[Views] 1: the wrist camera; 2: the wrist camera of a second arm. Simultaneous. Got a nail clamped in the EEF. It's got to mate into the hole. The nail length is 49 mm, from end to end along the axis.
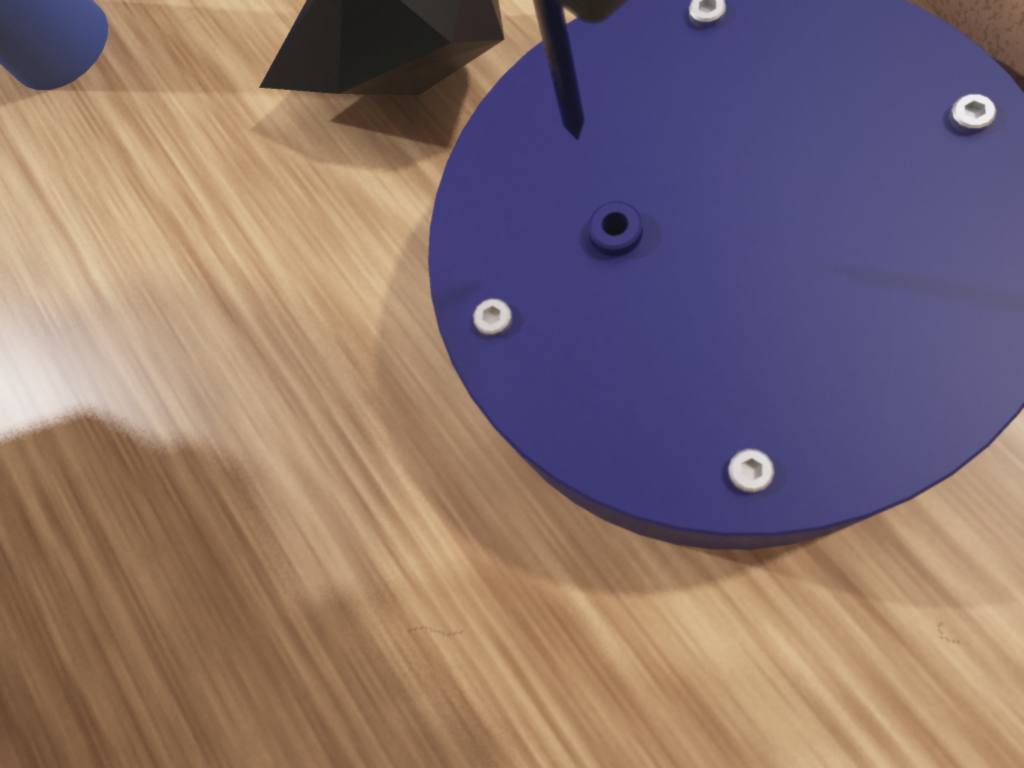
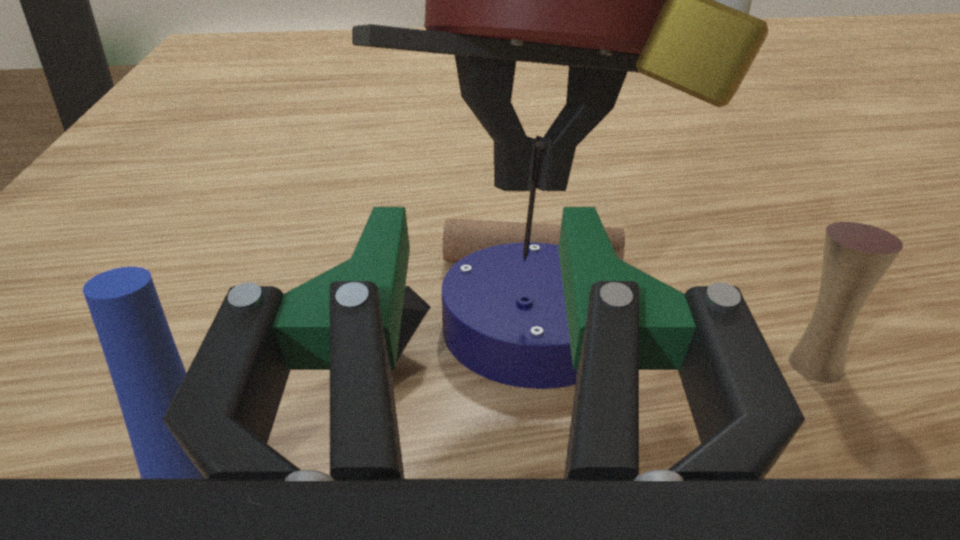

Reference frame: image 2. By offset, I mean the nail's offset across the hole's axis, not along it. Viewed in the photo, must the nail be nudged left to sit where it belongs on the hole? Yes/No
No
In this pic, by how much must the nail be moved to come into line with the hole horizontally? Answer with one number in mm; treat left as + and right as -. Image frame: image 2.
-0.9 mm
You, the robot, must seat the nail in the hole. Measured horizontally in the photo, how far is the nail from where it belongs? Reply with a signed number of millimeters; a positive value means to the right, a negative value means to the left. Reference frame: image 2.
-0.9 mm
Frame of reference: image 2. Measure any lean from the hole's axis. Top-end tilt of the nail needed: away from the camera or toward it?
The top end needs tilting 2° away from the camera.
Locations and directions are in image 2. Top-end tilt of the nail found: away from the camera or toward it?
The top end is tilted 2° toward the camera.
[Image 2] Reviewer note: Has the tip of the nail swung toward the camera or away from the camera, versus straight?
The tip has swung 2° away from the camera.
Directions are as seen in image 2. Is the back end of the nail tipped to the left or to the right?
right
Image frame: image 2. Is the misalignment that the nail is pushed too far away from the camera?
No
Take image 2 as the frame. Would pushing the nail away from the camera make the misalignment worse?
No
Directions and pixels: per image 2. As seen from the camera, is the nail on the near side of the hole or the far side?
near
